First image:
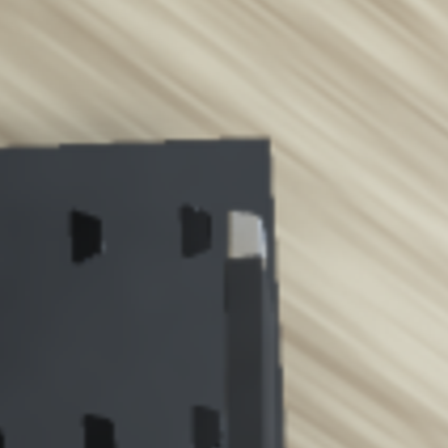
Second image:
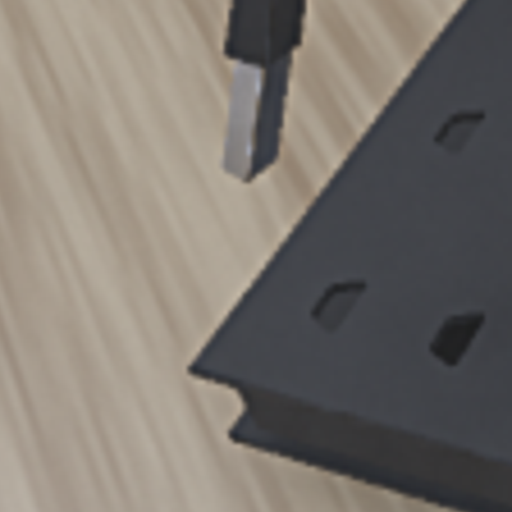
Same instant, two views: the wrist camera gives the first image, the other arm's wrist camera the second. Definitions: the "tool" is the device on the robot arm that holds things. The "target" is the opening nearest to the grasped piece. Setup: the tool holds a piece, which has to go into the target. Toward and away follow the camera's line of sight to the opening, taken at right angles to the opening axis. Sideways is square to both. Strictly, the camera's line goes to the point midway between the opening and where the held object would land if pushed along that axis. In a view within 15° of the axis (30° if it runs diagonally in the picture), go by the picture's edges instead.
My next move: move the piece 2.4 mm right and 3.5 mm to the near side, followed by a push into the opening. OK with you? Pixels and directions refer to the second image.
No. Swing the piece's rear end 27.8° left and 10.9° to the near side, pivoting on its tip. Roll it 9.4° clockwise, as seen from its rear end. Then make that move, and guide it straight in.
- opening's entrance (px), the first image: [196, 230]
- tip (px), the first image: [248, 233]
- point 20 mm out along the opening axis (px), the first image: [214, 231]
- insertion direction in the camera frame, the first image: [-0.19, -0.09, 0.98]
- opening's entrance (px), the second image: [335, 303]
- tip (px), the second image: [247, 166]
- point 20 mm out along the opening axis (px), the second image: [287, 199]
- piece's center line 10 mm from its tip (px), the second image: [257, 89]
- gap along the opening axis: 24.1 mm
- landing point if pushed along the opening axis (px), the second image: [308, 293]
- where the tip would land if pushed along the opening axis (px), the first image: [223, 231]

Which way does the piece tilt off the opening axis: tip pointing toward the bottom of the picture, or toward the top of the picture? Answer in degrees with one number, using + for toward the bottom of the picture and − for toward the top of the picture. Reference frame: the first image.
-28.3

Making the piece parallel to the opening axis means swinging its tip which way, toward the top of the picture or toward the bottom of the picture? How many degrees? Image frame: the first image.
28.3° down
